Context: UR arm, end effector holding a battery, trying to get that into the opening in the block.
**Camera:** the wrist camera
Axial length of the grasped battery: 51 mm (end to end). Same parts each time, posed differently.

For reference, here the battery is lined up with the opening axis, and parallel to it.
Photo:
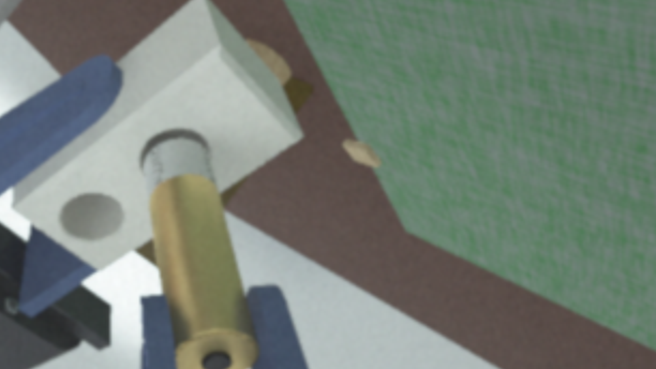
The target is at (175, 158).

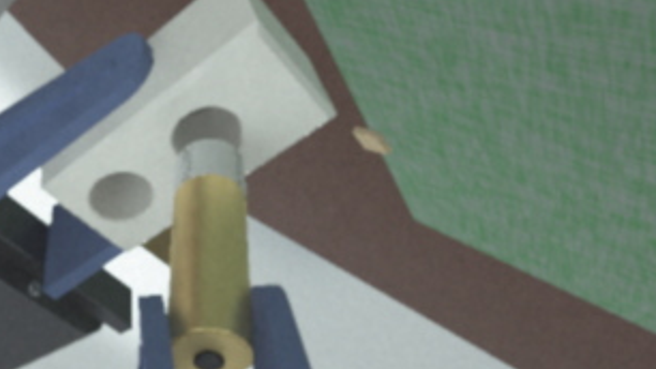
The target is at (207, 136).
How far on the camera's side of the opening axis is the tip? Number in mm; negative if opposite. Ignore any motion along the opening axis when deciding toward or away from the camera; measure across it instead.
-3.8
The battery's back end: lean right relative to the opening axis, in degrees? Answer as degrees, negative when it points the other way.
-8.7
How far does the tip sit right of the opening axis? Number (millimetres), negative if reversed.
-1.1
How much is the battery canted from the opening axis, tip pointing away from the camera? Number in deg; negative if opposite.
3.4

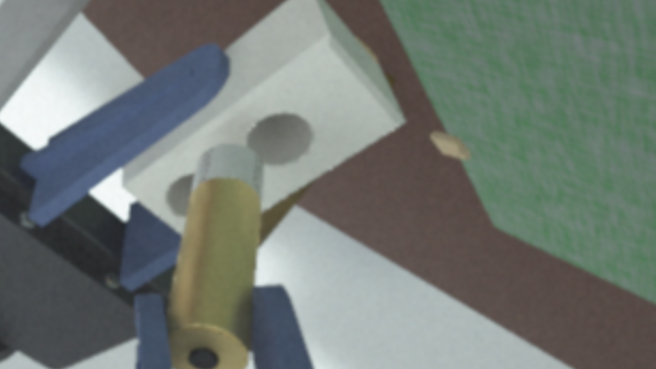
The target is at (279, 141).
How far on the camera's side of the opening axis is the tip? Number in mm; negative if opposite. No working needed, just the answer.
5.5
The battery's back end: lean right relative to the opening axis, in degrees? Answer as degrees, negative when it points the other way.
-9.3
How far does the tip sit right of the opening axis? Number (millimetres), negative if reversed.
-11.7
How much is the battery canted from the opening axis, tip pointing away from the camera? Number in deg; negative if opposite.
4.8

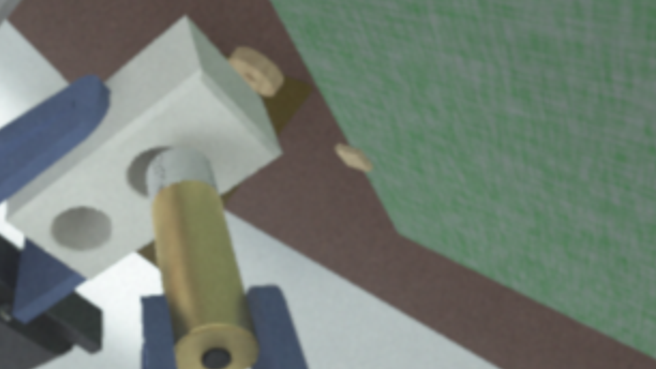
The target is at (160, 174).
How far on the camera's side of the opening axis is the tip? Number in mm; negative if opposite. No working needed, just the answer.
4.1
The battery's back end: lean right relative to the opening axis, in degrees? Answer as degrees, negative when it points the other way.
-0.2
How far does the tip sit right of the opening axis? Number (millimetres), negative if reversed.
4.1
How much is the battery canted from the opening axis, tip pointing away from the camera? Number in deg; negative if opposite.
3.9

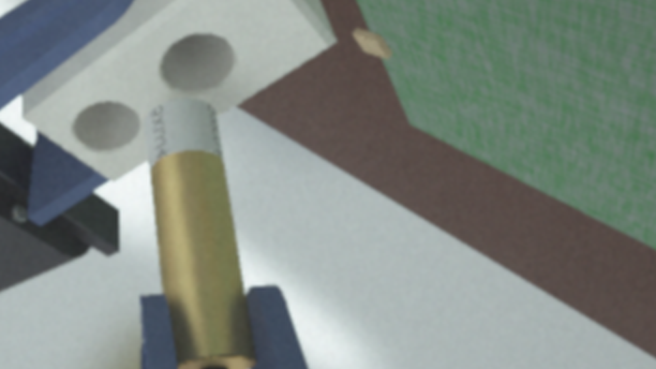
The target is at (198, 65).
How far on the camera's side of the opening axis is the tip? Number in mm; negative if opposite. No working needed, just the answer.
-3.7
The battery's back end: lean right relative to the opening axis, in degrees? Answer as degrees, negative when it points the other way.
-2.1
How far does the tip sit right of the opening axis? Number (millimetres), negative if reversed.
-5.5
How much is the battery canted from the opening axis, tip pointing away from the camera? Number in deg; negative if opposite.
-10.6

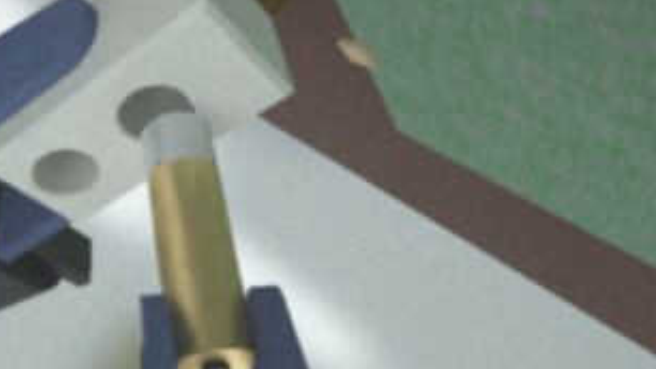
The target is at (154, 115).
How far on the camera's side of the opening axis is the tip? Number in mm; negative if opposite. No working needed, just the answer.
-5.8
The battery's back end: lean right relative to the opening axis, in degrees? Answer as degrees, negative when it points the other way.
0.2
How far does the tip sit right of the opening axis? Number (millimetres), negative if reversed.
3.4
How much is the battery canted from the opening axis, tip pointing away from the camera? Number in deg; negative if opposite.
-2.7
